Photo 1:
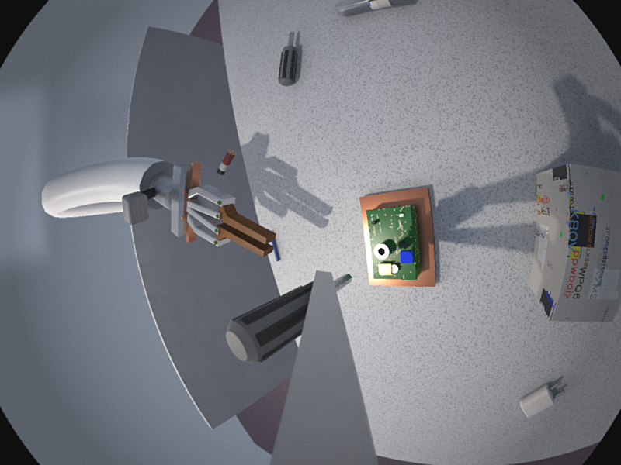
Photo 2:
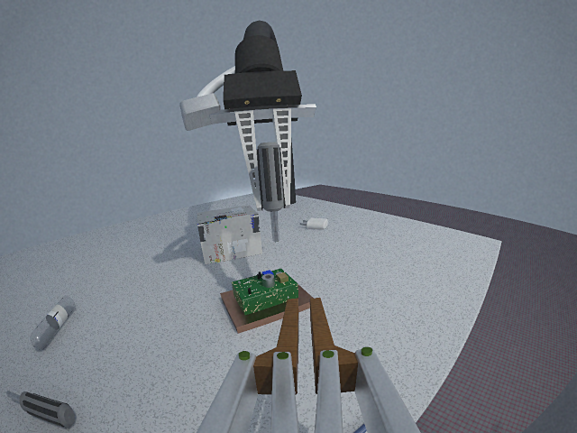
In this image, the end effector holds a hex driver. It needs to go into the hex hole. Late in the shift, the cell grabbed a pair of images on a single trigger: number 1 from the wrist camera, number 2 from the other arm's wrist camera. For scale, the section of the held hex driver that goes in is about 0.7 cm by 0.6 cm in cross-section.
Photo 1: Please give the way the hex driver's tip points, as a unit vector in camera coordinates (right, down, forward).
[0.60, -0.16, 0.79]
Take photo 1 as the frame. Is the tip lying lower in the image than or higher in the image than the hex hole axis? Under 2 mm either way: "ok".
Lower
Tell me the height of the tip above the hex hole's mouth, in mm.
41.5 mm
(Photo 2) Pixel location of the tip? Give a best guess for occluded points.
(276, 240)
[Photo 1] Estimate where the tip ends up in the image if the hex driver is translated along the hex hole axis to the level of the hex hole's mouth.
(371, 262)
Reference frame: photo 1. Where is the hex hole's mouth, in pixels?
(381, 251)
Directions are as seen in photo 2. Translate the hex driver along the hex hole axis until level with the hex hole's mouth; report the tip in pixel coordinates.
(279, 278)
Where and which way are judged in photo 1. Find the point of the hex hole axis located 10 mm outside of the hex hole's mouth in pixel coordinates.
(377, 254)
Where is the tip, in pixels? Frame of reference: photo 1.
(348, 277)
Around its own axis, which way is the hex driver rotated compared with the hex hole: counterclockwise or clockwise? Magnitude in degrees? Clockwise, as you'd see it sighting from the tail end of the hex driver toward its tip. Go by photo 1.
Can't tell exactly from this view: probably between 40 deg clockwise and 11 deg clockwise. A closer look or another angle would help.
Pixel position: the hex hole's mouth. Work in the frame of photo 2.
(268, 276)
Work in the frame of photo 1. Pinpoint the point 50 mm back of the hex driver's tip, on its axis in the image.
(301, 308)
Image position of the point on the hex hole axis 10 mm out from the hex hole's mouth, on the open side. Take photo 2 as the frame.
(267, 268)
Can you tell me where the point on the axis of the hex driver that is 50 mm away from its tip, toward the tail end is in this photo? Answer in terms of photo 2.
(271, 188)
